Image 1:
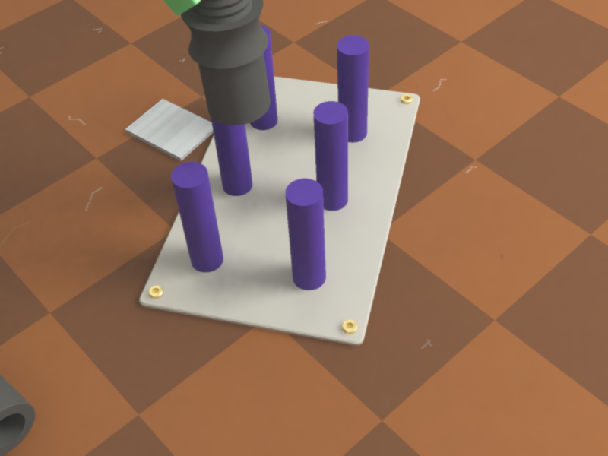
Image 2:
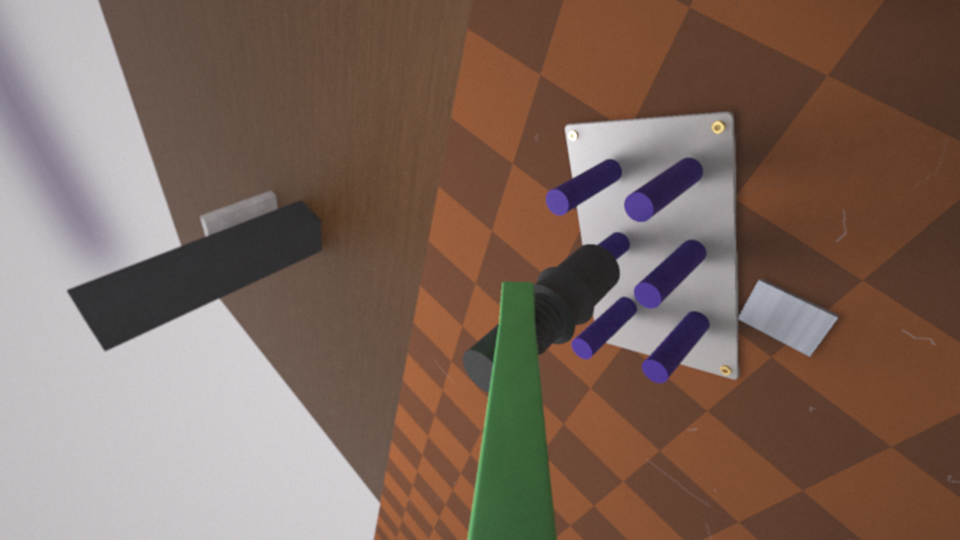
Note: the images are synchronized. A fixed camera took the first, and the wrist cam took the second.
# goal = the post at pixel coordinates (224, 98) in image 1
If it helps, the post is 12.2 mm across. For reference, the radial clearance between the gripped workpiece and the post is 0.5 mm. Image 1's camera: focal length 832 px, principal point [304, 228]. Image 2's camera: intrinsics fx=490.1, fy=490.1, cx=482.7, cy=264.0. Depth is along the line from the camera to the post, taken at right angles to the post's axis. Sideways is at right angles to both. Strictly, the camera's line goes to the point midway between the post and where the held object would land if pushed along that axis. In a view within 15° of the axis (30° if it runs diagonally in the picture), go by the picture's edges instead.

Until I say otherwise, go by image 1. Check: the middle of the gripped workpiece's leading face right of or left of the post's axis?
Right

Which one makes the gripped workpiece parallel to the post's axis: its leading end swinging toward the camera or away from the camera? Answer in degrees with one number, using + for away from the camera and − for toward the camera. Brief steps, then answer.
If it were straight, the gripped workpiece would be seen about 50° from end-on
It's seen about 52° from end-on
Its rear end leans 52 - 50 = 2° away from the camera, so its leading end points toward the camera
Answer: 2

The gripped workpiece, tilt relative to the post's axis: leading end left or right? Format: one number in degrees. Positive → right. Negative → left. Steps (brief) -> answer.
Leading end at [239, 105]
30 mm back along its center line: [225, 27]
If it were straight, that would be at [229, 30]
The difference has a component of 3.3 px left
At about 3.29 px/mm, that's 3.3 / 3.29 = 1.0 mm
Its rear end leans asin(1.0 / 30) = 2° that way, so its leading end points right
Answer: 2

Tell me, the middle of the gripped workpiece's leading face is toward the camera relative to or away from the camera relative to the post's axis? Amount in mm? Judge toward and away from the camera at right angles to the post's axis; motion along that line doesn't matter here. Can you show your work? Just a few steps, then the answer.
Image 1: leading end at [239, 105], post at [224, 98]
Image 2: leading end at [596, 266], post at [647, 295]
Let g be the gap along the axis, d the offset away from image 1's camera, and s the offset to the right in image 1
s ≈ 4.6 mm
In image 1 it looks -2.9 mm out along the axis: 0.77 g + 0.64 d - 0.01 s = -2.9
In image 2 it looks -21.7 mm across the axis (down is positive): 0.9 d - 0.44 s = -21.7
Solving: g = 14.5 mm, d = -21.9 mm
Answer: Toward, 21.9 mm
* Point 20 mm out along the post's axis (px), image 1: [218, 53]
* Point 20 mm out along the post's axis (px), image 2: [622, 319]
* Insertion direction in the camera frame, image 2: [0.68, -0.43, 0.59]
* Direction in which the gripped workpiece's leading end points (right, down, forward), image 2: [0.64, -0.46, 0.61]
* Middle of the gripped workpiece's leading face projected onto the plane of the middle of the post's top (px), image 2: [615, 251]
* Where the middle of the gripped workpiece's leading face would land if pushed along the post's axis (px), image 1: [243, 137]
